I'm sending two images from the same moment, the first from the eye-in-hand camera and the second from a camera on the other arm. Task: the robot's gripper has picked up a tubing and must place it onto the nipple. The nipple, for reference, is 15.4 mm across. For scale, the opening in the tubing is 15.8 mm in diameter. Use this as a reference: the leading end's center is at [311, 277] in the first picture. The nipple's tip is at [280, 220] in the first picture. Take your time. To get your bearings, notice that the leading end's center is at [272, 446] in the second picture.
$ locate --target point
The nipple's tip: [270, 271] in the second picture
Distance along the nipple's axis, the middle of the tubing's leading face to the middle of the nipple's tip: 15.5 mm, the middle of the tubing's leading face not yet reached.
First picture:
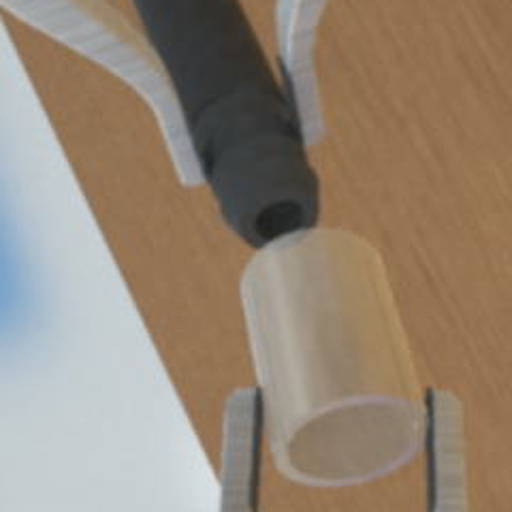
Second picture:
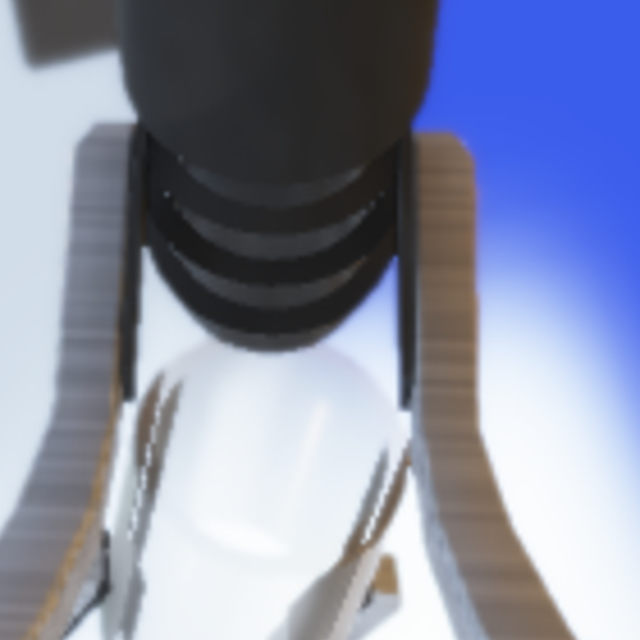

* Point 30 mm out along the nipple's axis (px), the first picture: [347, 377]
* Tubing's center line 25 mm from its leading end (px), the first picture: [349, 430]
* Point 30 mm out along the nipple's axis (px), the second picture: [263, 496]
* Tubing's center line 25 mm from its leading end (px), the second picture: [223, 606]
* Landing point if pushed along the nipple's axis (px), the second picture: [276, 324]
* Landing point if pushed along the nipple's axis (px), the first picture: [278, 201]
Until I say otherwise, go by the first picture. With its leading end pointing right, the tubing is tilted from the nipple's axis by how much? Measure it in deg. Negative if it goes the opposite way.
7
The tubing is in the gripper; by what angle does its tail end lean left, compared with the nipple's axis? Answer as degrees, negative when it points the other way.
7
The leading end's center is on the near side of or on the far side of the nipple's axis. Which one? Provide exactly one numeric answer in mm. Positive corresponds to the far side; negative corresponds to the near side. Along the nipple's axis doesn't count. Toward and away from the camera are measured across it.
-3.8
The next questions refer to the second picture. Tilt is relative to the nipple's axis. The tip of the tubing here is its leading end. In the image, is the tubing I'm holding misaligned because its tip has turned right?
Yes
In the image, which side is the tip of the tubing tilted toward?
Right
